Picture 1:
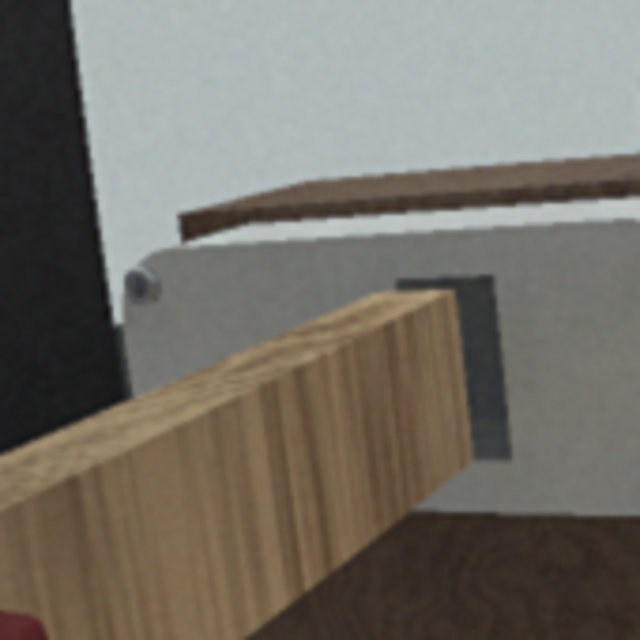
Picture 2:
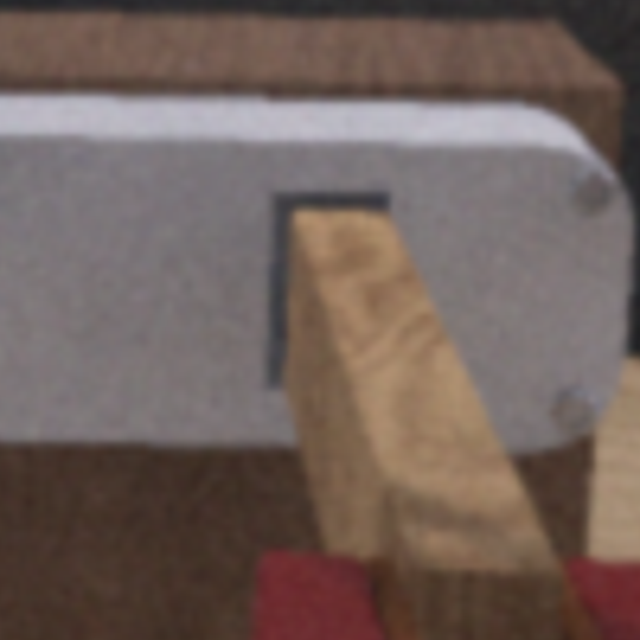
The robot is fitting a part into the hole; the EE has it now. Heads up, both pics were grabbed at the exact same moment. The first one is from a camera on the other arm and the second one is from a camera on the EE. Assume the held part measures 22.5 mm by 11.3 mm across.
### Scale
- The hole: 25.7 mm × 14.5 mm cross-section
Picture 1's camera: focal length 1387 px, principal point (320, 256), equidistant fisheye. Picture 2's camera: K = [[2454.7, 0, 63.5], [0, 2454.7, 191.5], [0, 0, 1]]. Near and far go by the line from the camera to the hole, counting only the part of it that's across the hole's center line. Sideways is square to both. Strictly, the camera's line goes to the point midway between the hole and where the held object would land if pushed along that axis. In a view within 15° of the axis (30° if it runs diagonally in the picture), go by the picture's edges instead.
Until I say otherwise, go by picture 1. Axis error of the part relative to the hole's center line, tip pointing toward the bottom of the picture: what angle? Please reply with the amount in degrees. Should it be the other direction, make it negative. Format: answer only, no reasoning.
0

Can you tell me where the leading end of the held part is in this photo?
(424, 376)

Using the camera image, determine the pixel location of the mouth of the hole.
(454, 370)

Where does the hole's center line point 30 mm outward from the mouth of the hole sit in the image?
(354, 432)

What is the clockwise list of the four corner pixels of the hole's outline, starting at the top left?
(395, 279), (493, 275), (513, 461), (416, 460)

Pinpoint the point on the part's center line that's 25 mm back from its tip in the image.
(334, 430)

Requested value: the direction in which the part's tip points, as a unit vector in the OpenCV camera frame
[0.47, -0.17, 0.87]

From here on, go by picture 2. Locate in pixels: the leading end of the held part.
(336, 303)

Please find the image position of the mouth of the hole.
(327, 292)

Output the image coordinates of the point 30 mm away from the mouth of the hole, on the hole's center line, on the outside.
(354, 369)

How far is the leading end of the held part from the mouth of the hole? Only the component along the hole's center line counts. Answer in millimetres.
9.6 mm

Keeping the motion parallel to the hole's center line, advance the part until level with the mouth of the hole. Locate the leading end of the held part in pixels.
(328, 280)

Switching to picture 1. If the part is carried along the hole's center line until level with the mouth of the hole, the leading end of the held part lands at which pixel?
(452, 359)
